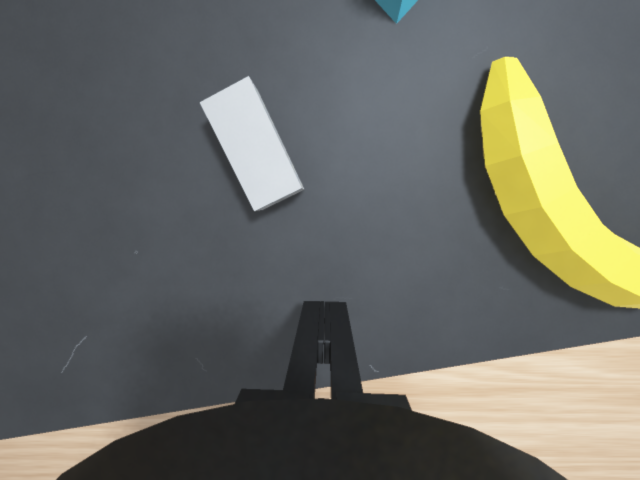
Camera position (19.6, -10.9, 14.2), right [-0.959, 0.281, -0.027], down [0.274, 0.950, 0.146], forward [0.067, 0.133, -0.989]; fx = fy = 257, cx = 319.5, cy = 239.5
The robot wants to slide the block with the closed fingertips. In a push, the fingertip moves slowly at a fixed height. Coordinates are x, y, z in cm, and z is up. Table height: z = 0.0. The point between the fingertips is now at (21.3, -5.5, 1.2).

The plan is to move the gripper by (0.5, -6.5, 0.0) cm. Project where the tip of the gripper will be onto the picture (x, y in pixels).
(279, 192)

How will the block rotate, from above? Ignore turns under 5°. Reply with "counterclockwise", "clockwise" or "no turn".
no turn
